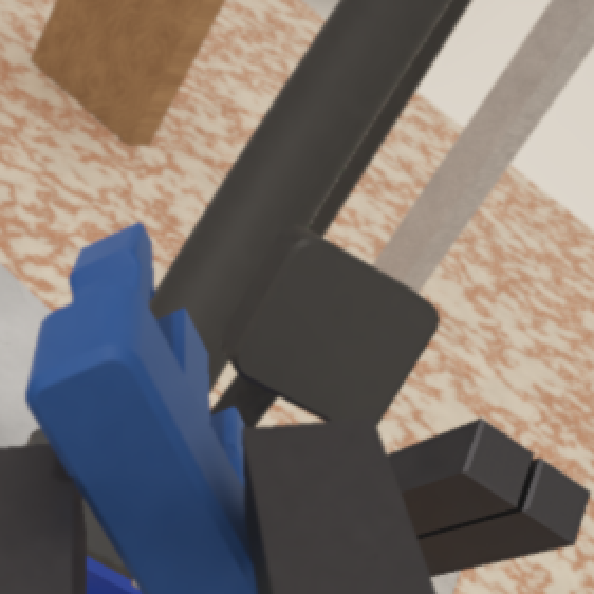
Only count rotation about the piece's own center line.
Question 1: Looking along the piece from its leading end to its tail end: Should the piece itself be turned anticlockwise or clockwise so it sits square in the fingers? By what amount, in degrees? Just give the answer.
22° anticlockwise
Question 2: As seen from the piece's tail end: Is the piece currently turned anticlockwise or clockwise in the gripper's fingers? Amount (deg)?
22° anticlockwise
